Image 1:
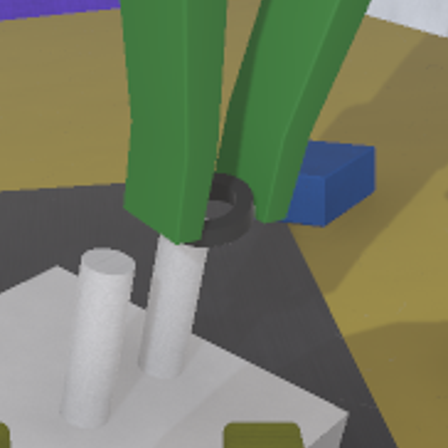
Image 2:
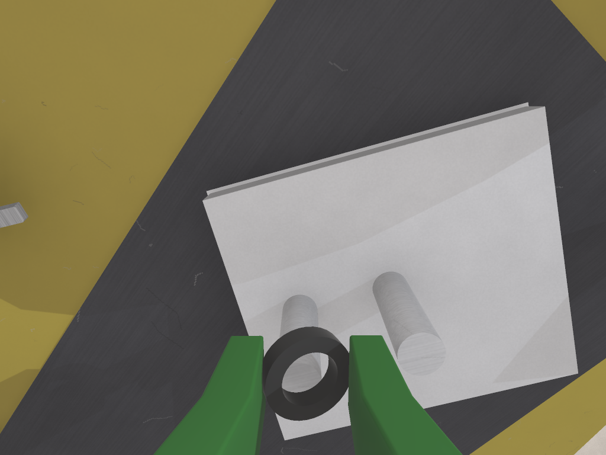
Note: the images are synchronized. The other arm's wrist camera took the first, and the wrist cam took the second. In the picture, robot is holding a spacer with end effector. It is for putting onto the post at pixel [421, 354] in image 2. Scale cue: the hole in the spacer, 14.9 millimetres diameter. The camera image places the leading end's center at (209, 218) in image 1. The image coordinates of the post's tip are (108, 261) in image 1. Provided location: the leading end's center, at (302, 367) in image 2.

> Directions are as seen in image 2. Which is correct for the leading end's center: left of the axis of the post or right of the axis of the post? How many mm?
Left, 31.6 mm
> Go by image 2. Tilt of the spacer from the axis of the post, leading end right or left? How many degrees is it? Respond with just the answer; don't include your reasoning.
Left, 20.0 deg
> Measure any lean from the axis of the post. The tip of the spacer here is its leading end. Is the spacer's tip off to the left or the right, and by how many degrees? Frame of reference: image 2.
The left, 20.0°
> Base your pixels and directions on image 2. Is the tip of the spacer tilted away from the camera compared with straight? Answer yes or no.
no
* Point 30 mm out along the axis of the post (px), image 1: (126, 147)
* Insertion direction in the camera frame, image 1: [-0.18, 0.82, 0.54]
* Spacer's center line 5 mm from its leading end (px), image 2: (309, 377)
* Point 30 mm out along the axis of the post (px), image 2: (459, 434)
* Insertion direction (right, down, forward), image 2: [0.00, -0.26, 0.96]
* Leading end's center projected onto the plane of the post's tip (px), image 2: (302, 355)
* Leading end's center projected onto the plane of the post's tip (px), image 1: (205, 237)
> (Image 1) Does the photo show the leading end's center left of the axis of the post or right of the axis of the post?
Right
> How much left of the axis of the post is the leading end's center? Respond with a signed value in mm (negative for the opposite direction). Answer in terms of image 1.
-22.9
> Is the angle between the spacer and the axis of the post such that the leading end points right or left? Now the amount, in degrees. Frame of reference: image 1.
Right, 15.0 deg
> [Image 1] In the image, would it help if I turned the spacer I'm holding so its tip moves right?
No
